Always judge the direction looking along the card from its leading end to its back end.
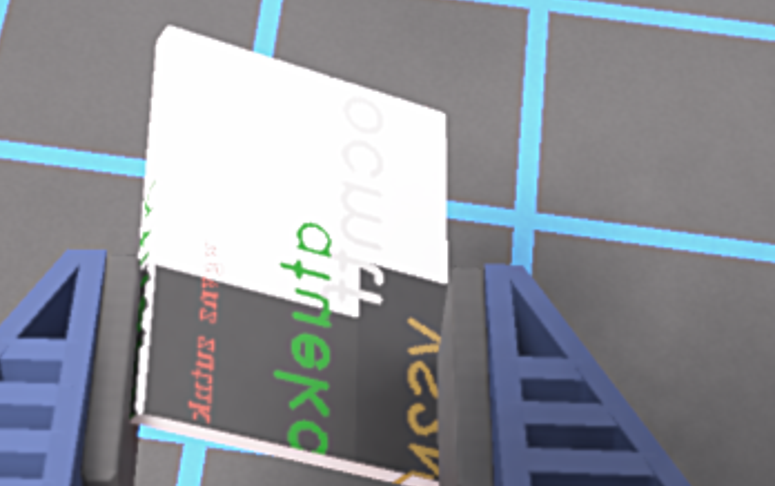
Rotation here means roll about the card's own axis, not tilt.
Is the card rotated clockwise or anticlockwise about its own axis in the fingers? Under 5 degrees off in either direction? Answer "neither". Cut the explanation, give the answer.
Anticlockwise
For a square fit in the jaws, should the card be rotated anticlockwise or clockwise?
Clockwise
